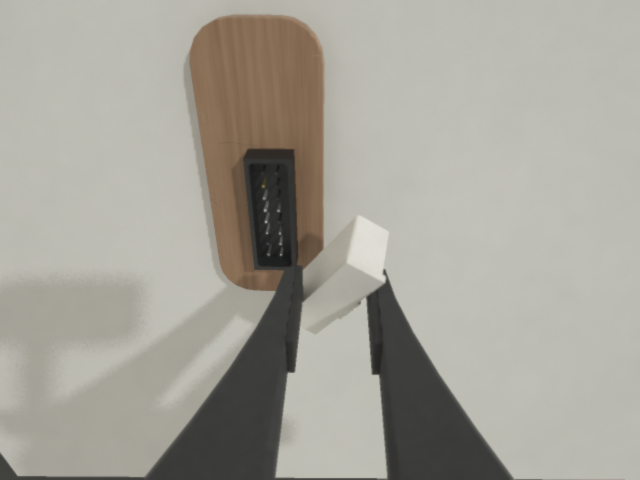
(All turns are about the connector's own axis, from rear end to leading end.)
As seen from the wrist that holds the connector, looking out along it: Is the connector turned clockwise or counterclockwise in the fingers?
clockwise
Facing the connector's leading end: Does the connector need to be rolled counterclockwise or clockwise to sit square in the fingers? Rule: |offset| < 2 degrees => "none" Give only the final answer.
clockwise
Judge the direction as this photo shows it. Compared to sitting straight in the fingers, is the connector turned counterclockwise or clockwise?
clockwise
